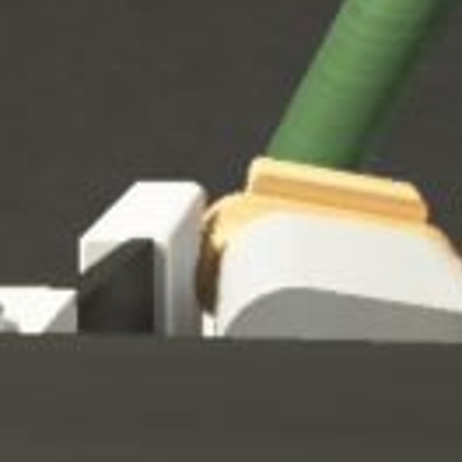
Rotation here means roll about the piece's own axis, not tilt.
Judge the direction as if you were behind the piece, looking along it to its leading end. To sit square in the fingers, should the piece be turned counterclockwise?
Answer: yes
